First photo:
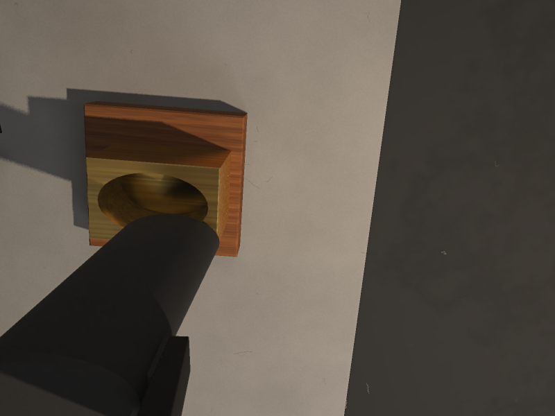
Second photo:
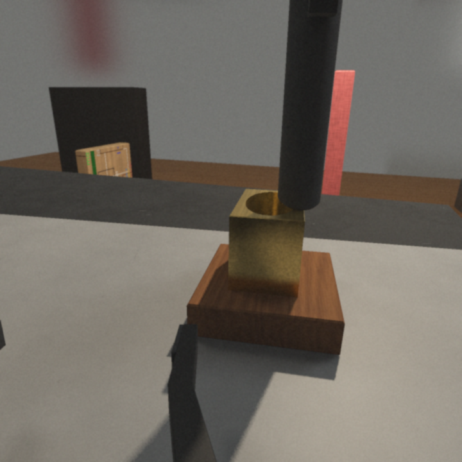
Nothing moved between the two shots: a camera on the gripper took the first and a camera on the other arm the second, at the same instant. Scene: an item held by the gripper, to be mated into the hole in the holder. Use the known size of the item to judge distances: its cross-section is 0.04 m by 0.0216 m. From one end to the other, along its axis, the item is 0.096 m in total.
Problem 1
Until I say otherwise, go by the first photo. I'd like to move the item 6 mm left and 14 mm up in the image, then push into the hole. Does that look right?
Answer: Not yet. Tilt the item's tail end 2° right, pivoting on its tip. Roll it 3° clockwise, as seen from its tail end. Then make that move, and slide it straight in.
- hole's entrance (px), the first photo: (152, 204)
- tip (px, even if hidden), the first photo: (170, 239)
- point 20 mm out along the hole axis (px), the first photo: (137, 220)
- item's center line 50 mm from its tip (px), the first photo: (124, 297)
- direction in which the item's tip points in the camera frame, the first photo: [0.06, -0.29, 0.96]
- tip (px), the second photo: (298, 198)
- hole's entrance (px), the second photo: (270, 202)
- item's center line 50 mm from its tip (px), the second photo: (307, 94)
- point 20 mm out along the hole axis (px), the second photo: (273, 162)
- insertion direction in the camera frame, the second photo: [-0.01, 0.94, 0.35]
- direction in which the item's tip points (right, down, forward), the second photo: [-0.01, 0.92, 0.39]
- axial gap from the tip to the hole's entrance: 1 mm
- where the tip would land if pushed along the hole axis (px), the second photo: (298, 200)
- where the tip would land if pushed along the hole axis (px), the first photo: (171, 238)
